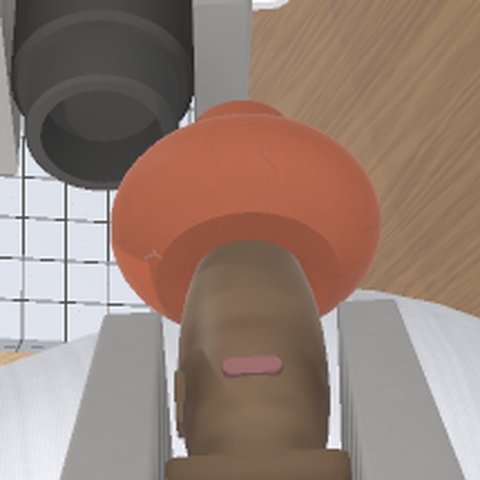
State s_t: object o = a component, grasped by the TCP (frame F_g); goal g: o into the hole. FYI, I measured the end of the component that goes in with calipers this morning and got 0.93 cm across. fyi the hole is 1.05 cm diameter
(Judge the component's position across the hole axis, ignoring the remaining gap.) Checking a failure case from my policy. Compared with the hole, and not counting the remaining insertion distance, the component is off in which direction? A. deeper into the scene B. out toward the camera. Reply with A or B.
B
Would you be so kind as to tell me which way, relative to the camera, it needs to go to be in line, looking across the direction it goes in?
Away from the camera
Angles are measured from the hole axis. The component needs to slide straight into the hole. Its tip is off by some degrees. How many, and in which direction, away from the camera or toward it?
2 degrees, toward the camera.
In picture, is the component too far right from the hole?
Yes
